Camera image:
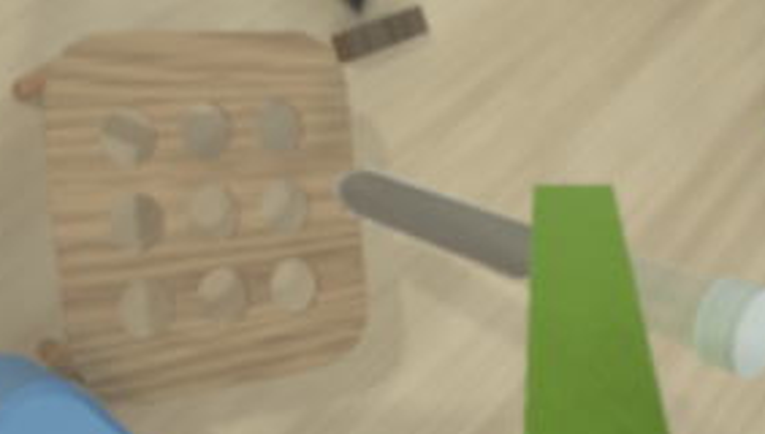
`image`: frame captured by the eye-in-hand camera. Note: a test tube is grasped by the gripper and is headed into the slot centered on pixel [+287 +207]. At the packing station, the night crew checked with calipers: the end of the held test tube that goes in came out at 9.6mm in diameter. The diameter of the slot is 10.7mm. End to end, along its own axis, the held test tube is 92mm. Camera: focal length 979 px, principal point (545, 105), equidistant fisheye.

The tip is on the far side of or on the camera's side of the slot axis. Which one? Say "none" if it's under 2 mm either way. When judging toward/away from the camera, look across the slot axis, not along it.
far side
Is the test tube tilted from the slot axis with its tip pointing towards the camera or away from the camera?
towards
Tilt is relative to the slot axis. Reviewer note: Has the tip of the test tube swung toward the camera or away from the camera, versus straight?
The tip has swung 3° toward the camera.
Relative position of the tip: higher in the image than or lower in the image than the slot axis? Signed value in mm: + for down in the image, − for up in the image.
-4.3
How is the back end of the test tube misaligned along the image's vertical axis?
Tilted down
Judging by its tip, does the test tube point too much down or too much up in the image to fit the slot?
up
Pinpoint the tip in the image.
(335, 181)
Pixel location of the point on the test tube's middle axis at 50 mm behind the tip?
(521, 251)
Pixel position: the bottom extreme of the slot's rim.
(288, 235)
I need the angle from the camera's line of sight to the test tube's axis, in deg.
36°
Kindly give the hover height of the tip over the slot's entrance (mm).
6.7 mm
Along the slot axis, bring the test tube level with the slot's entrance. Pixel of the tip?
(317, 183)
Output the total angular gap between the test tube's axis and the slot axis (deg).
14°
